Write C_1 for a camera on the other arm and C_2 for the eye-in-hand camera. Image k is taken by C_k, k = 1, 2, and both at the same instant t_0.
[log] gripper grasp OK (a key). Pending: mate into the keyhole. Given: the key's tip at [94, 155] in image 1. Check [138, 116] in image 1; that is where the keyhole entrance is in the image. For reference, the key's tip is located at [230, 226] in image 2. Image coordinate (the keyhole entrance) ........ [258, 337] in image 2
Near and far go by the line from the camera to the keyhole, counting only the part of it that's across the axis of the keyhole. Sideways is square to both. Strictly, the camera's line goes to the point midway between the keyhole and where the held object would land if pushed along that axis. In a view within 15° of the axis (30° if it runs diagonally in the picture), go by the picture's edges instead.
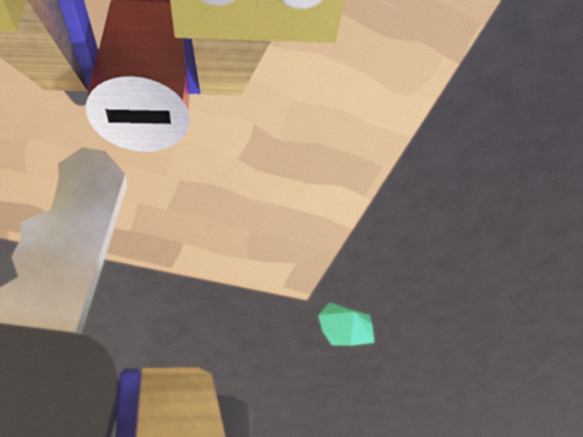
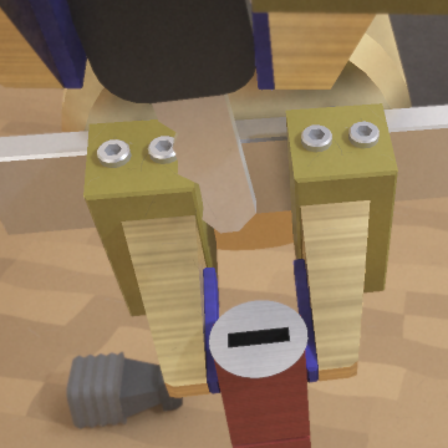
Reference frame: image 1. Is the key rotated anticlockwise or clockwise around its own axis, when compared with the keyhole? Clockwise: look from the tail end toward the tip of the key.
Clockwise

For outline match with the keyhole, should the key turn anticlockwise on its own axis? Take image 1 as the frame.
Yes

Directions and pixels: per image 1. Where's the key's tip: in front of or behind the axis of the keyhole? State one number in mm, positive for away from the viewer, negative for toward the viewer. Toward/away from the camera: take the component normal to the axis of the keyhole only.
-7.4

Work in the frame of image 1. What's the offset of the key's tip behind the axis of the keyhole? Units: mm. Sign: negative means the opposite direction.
-7.4

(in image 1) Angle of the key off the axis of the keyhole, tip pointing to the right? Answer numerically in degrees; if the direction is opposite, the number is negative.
6.3

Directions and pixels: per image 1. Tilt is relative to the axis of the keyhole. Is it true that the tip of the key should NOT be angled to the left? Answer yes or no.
no

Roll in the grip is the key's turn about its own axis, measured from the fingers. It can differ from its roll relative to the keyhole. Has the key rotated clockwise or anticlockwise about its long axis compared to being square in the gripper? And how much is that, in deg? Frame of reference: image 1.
0.0 degrees

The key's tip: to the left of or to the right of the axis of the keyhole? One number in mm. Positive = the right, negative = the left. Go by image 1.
-4.6

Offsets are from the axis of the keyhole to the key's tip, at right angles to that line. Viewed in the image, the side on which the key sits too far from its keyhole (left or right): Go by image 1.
Left
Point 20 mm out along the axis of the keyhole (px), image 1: [121, 226]
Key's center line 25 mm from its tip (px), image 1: [20, 354]
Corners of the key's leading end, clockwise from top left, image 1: [82, 147], [105, 150], [106, 163], [84, 160]
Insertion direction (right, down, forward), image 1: [-0.05, -0.80, 0.59]
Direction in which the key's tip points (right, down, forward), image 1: [0.06, -0.80, 0.60]
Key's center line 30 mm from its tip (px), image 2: [171, 39]
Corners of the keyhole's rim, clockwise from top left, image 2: [227, 333], [288, 327], [290, 341], [228, 348]
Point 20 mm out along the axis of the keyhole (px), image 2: [246, 243]
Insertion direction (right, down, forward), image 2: [-0.02, 0.68, 0.73]
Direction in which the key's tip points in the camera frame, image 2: [0.09, 0.67, 0.74]
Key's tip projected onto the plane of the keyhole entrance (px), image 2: [240, 297]
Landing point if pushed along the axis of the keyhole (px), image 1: [112, 70]

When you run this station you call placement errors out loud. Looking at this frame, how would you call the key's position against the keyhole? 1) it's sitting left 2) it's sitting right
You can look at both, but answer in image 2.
1

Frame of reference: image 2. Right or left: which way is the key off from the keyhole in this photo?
It's off to the left.
